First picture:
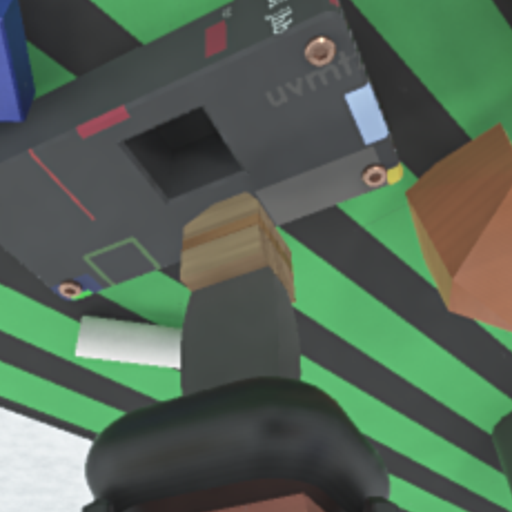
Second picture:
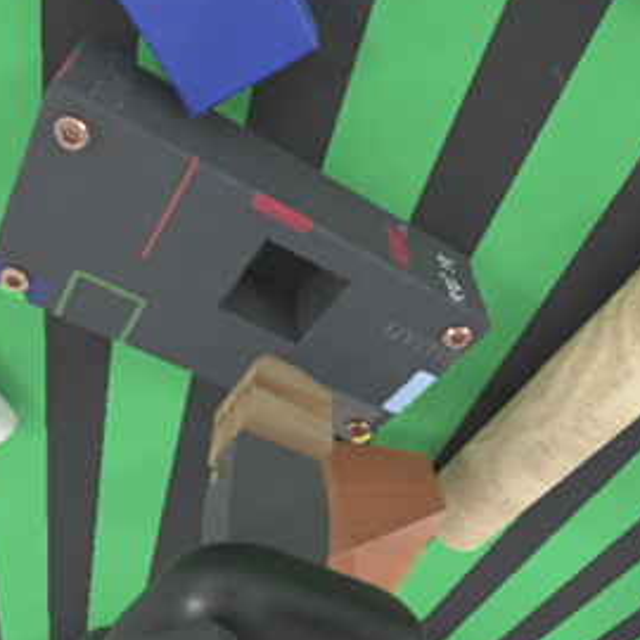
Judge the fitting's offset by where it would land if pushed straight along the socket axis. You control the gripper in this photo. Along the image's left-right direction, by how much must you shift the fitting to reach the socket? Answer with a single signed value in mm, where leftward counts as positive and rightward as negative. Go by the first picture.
+11 mm
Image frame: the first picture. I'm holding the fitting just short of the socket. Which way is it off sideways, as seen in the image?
Right.
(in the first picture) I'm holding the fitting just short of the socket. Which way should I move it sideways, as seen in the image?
Left.
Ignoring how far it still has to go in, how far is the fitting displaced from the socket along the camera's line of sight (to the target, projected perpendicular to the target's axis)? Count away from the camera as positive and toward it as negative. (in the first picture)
+8 mm
